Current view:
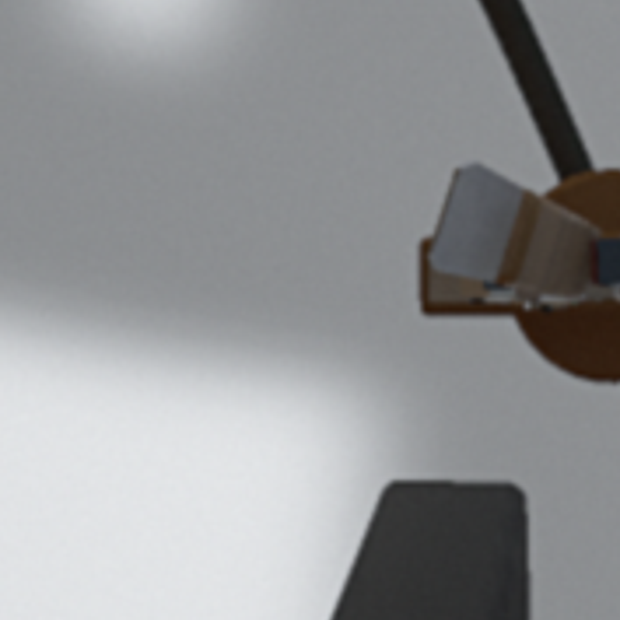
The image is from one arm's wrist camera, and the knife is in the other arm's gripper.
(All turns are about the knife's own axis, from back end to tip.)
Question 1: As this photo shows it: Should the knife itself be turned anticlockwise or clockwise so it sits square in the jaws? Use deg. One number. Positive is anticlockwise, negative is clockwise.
19
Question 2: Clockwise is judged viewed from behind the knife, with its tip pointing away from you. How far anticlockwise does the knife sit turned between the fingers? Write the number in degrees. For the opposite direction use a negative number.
19
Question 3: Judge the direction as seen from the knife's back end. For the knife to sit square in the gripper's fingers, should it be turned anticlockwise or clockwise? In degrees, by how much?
19 deg clockwise
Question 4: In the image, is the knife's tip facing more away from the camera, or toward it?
Toward
